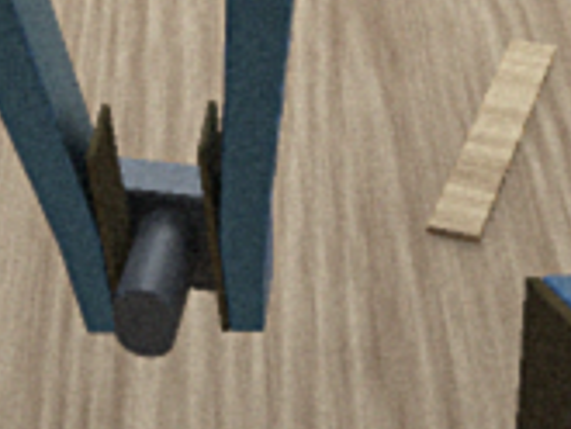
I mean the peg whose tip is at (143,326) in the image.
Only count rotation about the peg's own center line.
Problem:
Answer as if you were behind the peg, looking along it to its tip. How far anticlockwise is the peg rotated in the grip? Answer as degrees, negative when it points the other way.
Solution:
7
